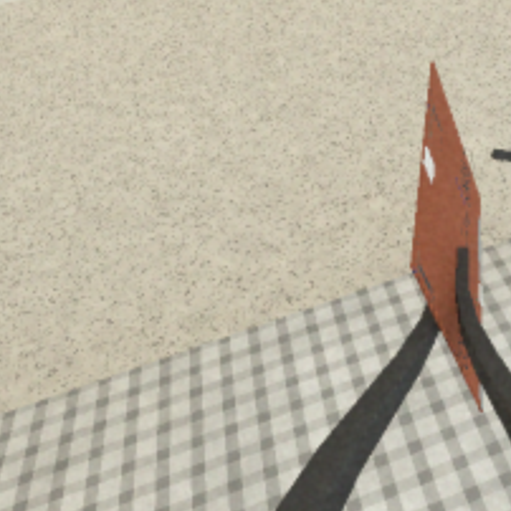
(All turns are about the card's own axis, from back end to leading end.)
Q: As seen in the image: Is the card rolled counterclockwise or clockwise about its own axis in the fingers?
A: counterclockwise
